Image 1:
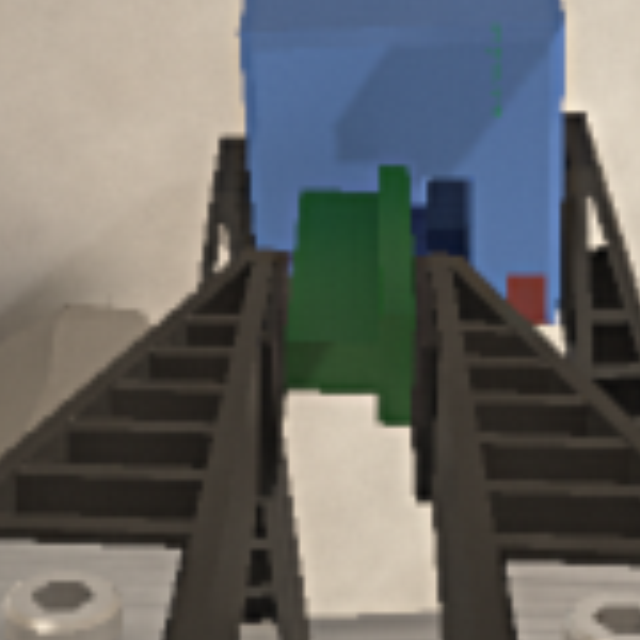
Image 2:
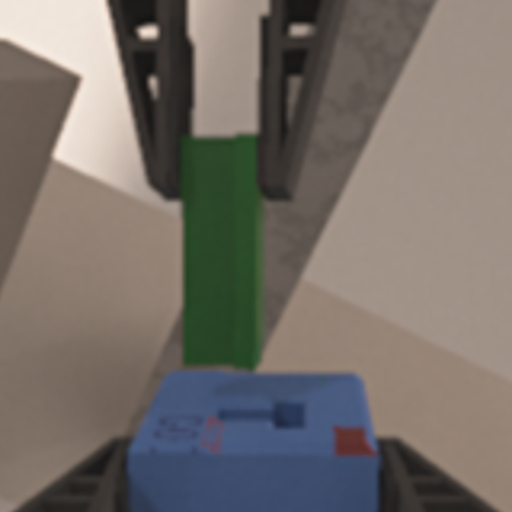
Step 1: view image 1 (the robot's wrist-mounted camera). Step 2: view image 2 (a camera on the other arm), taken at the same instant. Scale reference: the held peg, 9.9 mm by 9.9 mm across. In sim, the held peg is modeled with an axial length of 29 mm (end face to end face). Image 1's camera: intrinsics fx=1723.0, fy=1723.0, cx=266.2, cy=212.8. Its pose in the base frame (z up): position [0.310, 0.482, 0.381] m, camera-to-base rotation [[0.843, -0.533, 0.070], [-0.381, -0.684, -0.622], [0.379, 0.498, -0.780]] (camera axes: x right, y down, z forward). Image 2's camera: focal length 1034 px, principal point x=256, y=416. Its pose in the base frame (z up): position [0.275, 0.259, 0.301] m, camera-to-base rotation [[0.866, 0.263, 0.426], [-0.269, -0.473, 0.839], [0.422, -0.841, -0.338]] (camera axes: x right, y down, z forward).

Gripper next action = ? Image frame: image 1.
Swing the held peg's rear end 7° to the far side, pivoting on its tip. Turn it 4° counterclockwise, as seen from its rear end. Move the held peg 5.5 mm right and 5.3 mm to the far side. Then push it straight in.

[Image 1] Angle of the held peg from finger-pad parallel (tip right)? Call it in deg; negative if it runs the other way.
0

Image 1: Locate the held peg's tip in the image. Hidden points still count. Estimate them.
x=353, y=213

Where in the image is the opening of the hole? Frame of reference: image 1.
x=411, y=233

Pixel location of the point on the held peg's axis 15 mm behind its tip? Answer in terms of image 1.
x=351, y=285

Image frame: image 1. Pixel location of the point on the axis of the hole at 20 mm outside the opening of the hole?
x=415, y=354

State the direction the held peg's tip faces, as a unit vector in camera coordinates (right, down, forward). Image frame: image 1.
[0.06, -0.41, 0.91]

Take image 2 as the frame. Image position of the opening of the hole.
x=260, y=413

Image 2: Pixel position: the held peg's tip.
x=222, y=364

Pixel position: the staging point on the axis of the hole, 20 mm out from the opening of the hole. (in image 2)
x=260, y=258

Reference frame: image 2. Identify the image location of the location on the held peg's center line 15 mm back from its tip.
x=222, y=250

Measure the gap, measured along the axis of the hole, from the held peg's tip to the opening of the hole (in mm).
5.0

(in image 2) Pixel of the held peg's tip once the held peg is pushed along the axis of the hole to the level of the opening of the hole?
x=222, y=400

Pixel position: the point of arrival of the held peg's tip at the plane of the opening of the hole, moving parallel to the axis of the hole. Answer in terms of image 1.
x=353, y=186
